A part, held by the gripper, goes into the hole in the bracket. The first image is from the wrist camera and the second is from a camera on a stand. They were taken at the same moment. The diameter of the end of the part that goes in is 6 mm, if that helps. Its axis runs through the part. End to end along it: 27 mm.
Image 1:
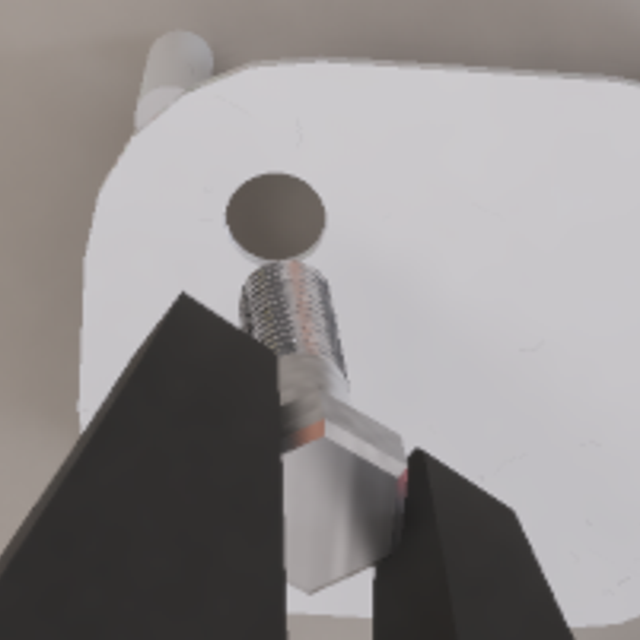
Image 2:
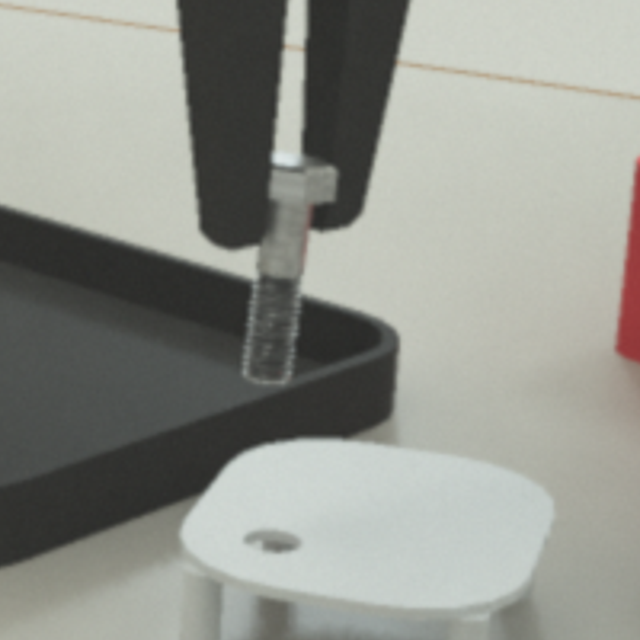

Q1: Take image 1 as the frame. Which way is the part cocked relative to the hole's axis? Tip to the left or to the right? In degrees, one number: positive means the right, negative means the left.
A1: -4
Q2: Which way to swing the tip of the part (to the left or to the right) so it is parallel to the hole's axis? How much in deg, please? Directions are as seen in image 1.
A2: right, 4°
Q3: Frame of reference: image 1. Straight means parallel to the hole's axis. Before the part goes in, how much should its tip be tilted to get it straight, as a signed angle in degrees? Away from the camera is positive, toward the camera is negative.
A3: +3°
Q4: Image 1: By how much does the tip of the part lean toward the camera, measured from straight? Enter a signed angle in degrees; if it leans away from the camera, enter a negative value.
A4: 3°
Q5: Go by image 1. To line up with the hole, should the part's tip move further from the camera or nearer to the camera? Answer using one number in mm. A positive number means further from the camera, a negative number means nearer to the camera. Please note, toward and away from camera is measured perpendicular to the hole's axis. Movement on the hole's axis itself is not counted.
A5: 2.4
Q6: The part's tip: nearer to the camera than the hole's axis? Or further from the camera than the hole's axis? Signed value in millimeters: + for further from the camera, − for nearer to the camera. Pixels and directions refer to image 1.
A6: -2.4
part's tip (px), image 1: x=284, y=299
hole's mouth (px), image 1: x=275, y=220
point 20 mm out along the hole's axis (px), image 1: x=270, y=328
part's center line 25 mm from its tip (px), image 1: x=314, y=494
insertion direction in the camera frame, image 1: [0.00, -0.33, 0.94]
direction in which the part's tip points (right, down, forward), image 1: [-0.08, -0.38, 0.92]
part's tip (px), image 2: x=265, y=377
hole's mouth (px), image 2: x=272, y=541
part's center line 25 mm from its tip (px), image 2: x=292, y=178
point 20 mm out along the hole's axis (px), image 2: x=283, y=389
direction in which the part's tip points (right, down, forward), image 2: [-0.11, 0.96, 0.24]
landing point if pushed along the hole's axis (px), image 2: x=255, y=535
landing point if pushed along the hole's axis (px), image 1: x=287, y=189
